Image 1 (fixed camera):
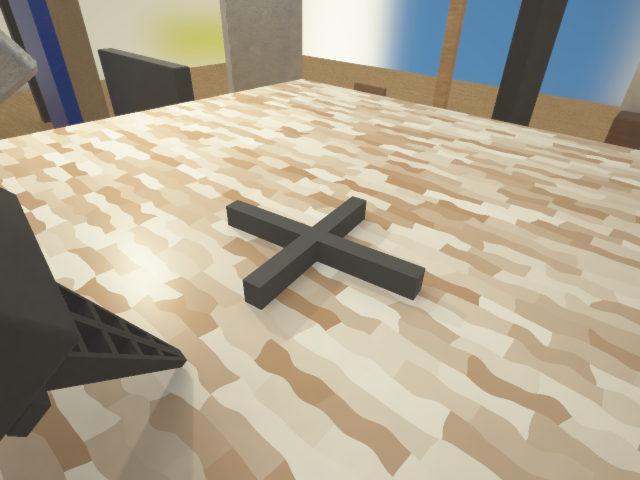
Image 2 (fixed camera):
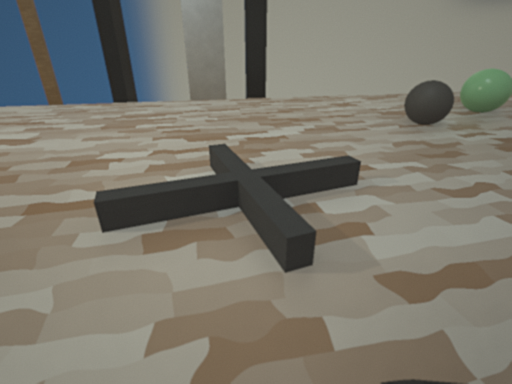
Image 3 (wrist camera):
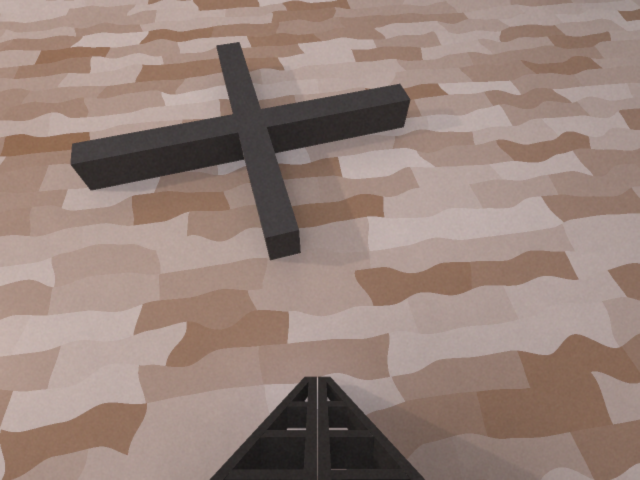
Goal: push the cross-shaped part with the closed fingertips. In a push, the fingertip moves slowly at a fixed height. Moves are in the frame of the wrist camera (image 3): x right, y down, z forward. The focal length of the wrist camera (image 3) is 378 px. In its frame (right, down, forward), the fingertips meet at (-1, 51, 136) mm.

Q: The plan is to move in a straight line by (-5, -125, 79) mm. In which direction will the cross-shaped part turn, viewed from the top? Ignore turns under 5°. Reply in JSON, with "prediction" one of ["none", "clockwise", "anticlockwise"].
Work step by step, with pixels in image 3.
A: The push goes from (317, 382) to (309, 111).
In image 3, it goes mostly up.
The center of mass is at (252, 134). Projected to the push's height, it's at (253, 141).
The push's line passes right of the center of mass.
Pushing up, right of the center of mass, turns it counterclockwise.
Answer: {"prediction": "anticlockwise"}

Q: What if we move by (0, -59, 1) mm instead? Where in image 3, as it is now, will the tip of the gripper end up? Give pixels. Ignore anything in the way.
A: (317, 220)
